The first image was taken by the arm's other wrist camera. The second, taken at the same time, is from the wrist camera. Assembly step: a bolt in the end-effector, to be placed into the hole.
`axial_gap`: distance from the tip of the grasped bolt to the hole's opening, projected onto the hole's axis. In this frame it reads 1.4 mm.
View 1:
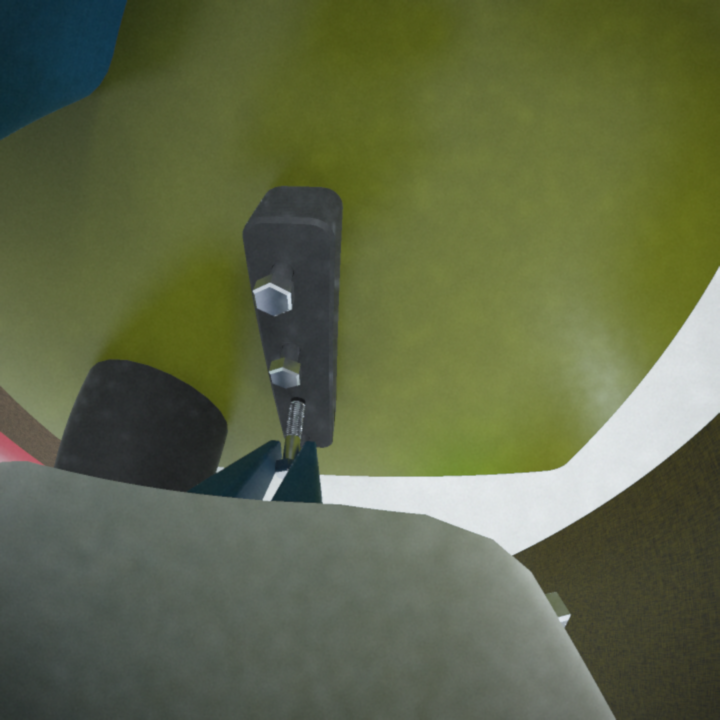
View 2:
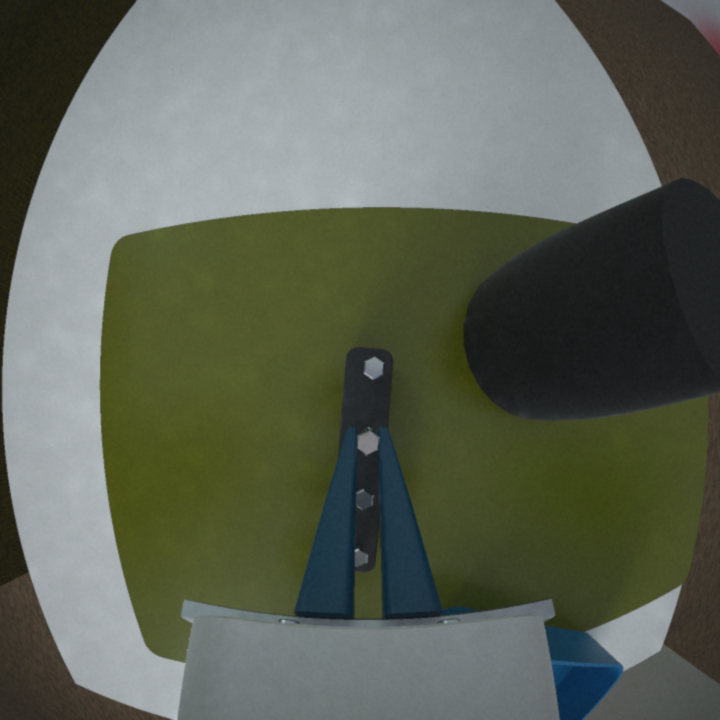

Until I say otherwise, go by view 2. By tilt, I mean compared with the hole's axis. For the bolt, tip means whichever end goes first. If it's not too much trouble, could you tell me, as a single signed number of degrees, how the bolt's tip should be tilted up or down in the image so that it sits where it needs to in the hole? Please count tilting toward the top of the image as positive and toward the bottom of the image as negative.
-2°
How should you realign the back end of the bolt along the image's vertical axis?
Tilt it up
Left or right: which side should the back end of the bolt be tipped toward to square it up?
Right
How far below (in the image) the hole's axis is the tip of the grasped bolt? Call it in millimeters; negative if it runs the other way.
0
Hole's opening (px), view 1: (298, 401)
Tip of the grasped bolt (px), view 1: (297, 404)
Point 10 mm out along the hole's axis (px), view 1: (293, 427)
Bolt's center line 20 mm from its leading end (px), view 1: (290, 458)
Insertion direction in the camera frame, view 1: [0.04, -0.78, 0.62]
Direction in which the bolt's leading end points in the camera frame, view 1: [0.00, -0.76, 0.65]
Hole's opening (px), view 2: (367, 432)
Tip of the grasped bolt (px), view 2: (367, 432)
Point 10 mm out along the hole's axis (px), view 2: (368, 435)
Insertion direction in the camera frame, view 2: [-0.04, 0.07, 1.00]
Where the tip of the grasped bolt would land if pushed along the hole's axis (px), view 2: (367, 432)
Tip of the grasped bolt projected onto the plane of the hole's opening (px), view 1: (298, 401)
